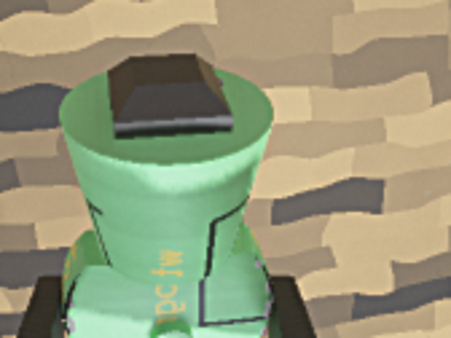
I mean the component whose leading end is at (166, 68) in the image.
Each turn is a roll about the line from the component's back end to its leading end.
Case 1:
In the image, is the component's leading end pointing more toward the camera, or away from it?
Toward
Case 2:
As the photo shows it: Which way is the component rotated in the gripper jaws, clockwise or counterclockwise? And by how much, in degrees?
Counterclockwise, 7°
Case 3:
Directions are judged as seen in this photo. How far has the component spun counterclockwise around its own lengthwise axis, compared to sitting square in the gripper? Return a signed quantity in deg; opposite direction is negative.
7
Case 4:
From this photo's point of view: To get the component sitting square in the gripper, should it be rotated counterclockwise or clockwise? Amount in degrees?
Clockwise, 7°
